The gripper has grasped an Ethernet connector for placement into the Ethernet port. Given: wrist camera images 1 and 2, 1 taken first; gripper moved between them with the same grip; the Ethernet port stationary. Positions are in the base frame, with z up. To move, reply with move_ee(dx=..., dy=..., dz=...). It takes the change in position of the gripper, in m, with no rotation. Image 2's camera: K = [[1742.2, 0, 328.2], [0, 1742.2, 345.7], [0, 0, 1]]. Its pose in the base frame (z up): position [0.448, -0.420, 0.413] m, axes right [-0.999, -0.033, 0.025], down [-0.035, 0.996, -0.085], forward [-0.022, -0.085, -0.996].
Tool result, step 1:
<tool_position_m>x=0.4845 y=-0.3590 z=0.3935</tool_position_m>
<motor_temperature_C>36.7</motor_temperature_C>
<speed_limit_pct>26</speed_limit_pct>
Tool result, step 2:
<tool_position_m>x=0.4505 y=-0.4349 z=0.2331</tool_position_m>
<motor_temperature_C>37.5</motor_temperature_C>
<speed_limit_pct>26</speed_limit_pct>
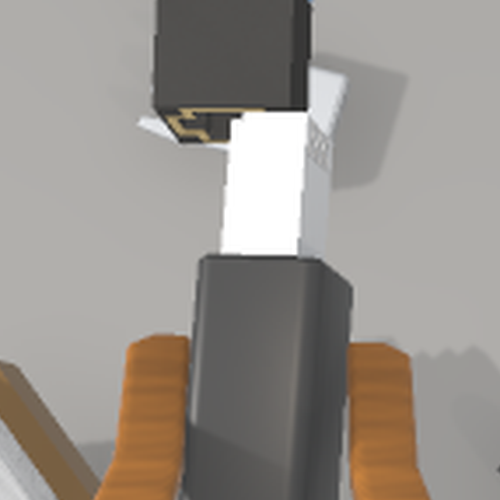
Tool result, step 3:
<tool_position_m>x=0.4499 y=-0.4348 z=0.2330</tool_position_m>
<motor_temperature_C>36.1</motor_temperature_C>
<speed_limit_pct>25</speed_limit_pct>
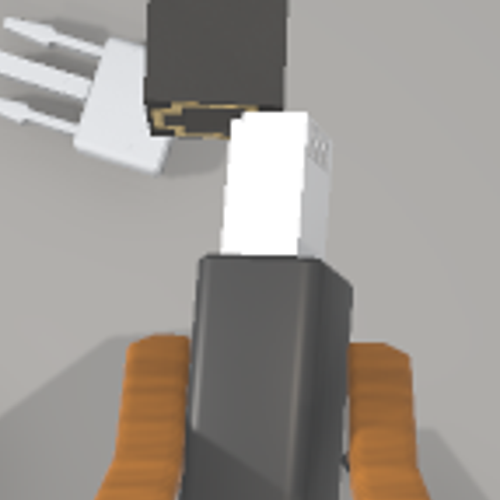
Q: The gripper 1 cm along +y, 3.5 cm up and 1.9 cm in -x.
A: move_ee(dx=-0.0190, dy=0.0100, dz=0.0350)
